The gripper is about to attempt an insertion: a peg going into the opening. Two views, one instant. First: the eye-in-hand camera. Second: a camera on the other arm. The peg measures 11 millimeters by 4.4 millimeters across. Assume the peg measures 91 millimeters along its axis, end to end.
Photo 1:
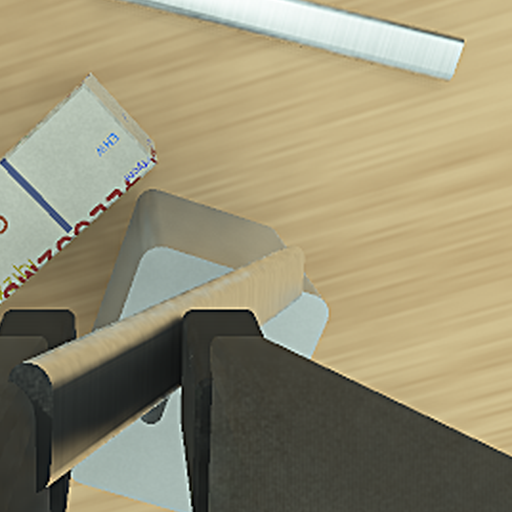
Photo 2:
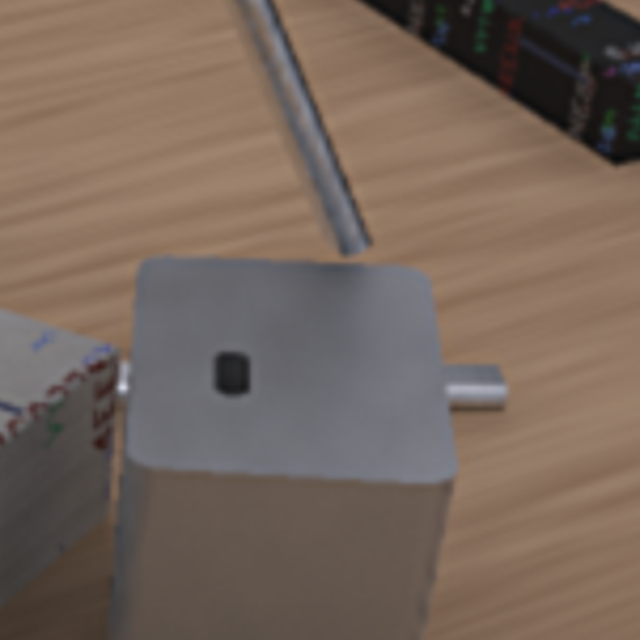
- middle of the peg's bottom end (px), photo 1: [291, 273]
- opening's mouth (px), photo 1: [155, 400]
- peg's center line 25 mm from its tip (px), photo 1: [255, 295]
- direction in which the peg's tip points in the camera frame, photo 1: [0.43, -0.08, 0.90]
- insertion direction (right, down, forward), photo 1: [0.00, -0.26, 0.96]
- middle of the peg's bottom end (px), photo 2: [347, 240]
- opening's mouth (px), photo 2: [231, 373]
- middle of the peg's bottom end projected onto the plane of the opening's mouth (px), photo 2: [346, 252]
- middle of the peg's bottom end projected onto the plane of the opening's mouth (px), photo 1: [290, 270]
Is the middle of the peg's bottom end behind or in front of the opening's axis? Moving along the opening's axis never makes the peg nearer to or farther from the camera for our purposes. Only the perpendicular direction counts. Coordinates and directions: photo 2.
behind
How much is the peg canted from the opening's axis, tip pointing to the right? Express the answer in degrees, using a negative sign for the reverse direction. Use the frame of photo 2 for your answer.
28
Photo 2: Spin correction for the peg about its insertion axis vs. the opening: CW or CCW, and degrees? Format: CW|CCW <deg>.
CW 19
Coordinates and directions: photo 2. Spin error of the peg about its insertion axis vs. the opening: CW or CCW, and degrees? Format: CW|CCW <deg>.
CCW 19
